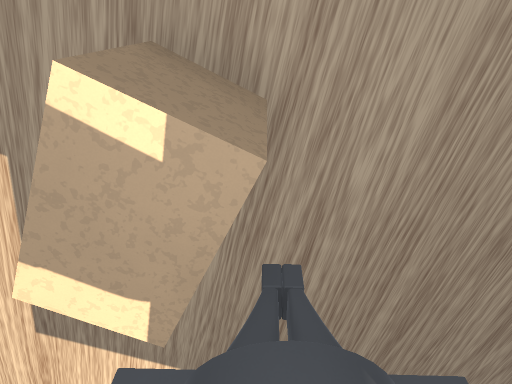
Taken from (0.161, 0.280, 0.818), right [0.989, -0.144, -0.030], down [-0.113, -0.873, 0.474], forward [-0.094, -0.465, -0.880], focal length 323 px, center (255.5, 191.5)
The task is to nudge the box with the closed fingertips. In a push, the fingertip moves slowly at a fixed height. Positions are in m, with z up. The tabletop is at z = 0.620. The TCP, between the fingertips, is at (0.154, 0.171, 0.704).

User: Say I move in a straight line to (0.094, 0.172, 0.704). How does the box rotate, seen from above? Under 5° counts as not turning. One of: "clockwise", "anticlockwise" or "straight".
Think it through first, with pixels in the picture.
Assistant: The push goes from (280, 280) to (158, 289).
In the picture, it goes mostly left.
The center of mass is at (157, 184). Projected to the push's height, it's at (132, 223).
The push's line passes below the center of mass.
Pushing left, below the center of mass, turns it clockwise.
Answer: clockwise

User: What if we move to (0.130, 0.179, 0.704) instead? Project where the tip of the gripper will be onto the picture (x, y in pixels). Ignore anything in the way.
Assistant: (228, 272)

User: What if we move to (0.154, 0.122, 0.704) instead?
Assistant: (290, 347)
